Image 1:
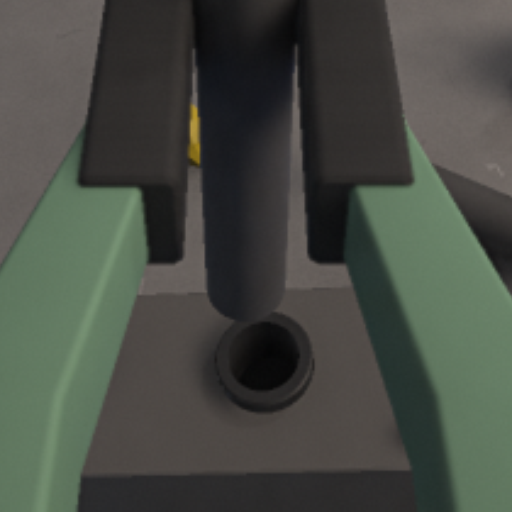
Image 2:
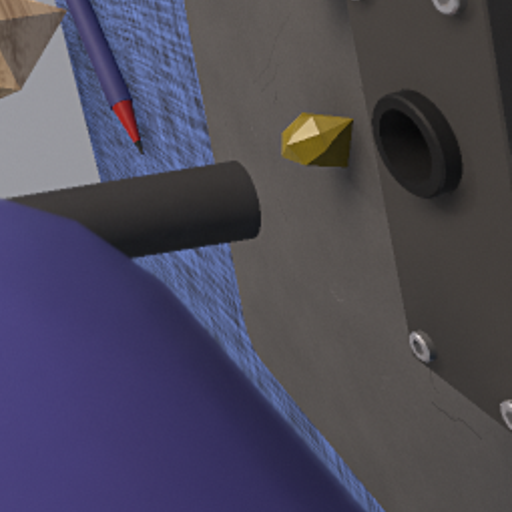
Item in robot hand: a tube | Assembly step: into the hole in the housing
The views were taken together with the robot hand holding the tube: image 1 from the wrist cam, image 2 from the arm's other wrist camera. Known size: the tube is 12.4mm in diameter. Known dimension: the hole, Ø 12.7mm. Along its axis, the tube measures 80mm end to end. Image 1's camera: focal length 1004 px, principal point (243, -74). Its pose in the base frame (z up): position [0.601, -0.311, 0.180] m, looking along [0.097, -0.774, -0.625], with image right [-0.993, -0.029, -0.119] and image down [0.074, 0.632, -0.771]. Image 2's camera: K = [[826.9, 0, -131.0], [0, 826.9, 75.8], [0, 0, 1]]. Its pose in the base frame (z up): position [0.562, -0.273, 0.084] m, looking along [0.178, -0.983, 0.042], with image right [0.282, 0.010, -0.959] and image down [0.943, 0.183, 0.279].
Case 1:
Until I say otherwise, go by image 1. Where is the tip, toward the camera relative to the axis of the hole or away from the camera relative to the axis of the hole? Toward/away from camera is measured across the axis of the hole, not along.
Toward
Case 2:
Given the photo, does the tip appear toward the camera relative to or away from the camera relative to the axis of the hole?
Toward
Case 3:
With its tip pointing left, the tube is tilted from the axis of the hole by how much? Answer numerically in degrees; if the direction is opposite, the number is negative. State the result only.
7
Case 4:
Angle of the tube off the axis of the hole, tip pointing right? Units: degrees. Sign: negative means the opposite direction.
-7
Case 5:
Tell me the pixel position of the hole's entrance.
(263, 355)
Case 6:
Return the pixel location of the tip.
(245, 284)
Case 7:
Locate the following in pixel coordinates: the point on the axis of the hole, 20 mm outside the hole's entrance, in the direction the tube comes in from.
(250, 294)
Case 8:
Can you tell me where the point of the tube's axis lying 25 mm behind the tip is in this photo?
(245, 186)
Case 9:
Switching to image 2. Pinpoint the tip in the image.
(242, 199)
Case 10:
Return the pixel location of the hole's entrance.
(404, 146)
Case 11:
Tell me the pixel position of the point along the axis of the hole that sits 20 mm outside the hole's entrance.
(282, 180)
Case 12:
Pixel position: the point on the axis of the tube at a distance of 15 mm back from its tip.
(147, 214)
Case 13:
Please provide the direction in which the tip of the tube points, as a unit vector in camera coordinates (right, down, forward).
[0.99, -0.17, -0.03]
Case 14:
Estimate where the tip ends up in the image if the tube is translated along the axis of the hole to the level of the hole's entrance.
(417, 150)
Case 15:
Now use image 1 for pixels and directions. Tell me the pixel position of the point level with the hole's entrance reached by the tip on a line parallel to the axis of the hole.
(264, 373)
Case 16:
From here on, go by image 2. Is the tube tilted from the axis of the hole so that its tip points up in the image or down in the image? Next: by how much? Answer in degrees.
Down, 6 deg
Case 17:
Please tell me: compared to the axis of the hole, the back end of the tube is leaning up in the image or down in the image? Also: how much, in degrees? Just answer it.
Up, 6 deg
